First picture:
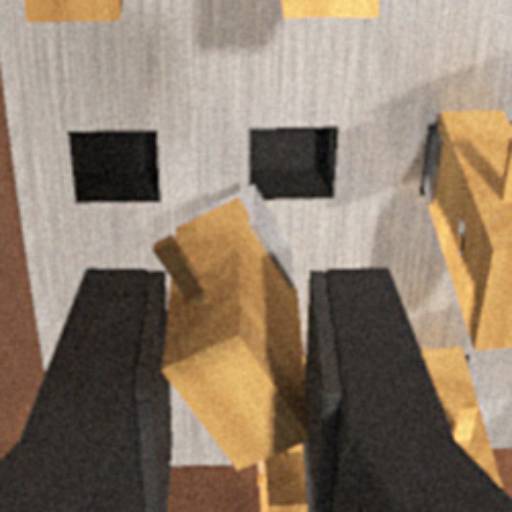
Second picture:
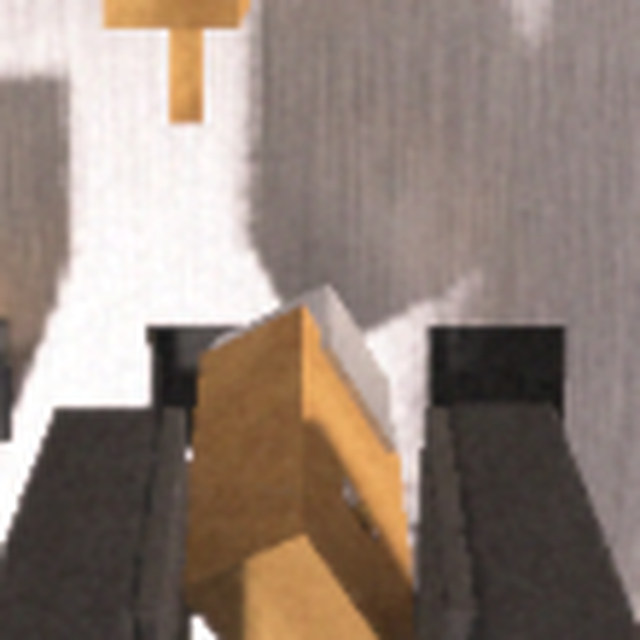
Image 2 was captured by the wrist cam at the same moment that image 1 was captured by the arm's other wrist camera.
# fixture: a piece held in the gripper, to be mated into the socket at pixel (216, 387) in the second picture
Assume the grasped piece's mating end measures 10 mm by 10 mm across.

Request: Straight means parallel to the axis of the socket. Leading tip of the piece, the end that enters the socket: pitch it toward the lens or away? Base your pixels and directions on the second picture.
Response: Away
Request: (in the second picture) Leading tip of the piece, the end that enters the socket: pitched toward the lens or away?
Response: Toward the lens
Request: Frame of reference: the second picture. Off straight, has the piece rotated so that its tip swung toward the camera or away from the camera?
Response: Toward the camera
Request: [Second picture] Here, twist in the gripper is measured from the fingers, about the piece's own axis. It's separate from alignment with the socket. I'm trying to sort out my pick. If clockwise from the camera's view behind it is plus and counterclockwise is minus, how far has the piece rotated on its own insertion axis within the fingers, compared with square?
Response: -29.0°
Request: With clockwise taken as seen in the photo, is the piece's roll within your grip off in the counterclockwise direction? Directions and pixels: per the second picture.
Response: Yes
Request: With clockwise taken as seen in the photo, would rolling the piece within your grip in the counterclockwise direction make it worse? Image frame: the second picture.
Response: Yes
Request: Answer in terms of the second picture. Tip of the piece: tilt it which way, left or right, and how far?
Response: 3.6° to the right
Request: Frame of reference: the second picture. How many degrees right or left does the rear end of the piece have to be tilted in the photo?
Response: 3.6° left.
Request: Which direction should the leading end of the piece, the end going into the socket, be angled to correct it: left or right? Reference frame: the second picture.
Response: right
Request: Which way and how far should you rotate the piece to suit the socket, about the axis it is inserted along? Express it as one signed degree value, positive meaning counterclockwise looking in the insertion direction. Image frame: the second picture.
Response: -29.1°
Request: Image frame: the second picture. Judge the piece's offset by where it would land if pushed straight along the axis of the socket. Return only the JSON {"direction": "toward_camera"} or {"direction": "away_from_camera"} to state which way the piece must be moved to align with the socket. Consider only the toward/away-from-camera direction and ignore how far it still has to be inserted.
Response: {"direction": "away_from_camera"}
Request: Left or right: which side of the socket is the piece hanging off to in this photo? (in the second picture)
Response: right
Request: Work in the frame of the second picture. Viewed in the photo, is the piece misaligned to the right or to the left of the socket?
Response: Right
